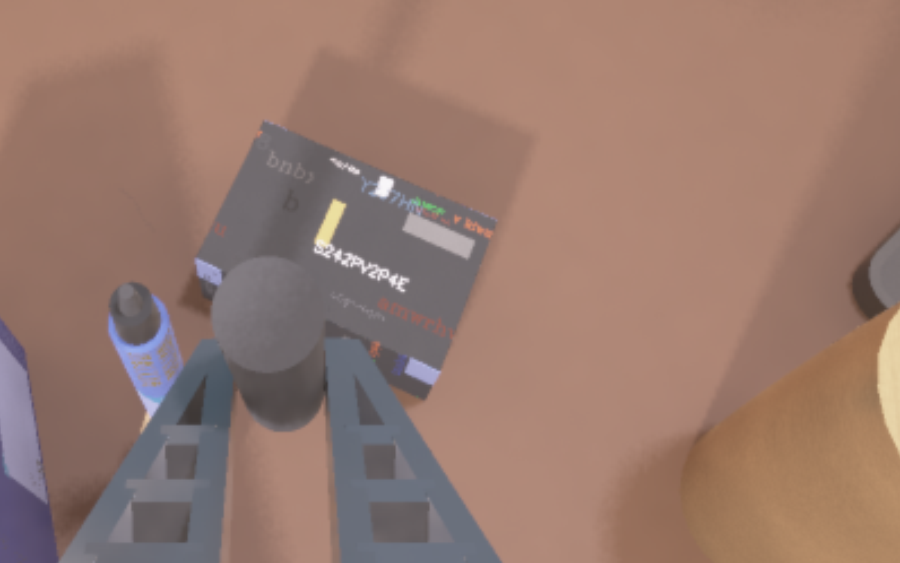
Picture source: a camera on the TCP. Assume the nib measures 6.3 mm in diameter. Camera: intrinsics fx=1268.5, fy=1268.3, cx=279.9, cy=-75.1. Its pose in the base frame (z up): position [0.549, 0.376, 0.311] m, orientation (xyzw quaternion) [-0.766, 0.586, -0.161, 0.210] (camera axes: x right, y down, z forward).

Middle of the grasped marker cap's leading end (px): (283, 388)
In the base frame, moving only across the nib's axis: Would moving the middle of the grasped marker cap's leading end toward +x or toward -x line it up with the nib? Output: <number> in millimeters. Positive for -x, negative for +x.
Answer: -6
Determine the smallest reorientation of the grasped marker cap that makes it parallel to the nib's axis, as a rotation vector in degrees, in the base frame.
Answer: [1, 4, 0]
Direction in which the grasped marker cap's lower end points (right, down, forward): [0.03, 0.46, 0.89]
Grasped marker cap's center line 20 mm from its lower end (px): (278, 362)
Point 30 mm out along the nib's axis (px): (95, 215)
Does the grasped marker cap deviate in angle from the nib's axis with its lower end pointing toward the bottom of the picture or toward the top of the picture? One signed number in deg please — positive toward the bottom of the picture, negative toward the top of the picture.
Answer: -3
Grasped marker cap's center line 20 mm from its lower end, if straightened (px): (284, 351)
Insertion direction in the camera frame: [0.00, 0.51, 0.86]
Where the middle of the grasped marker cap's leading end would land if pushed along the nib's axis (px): (283, 389)
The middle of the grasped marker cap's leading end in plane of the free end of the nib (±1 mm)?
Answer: Yes
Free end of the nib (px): (126, 291)
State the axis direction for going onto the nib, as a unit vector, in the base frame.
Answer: [0.00, 0.00, -1.00]
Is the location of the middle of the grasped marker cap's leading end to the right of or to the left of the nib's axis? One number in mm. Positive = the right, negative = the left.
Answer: +19
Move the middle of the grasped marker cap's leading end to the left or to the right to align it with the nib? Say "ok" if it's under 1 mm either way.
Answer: Left
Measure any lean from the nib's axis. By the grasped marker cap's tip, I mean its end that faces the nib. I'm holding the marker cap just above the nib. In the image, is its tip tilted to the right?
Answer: Yes
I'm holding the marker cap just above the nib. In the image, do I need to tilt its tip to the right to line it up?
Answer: No
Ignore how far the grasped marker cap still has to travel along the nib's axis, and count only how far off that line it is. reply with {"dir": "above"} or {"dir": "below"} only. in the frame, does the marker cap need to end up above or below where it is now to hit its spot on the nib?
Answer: {"dir": "above"}
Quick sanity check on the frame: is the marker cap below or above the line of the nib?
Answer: Below
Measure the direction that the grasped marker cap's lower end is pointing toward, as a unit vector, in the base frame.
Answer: [0.06, -0.02, -1.00]
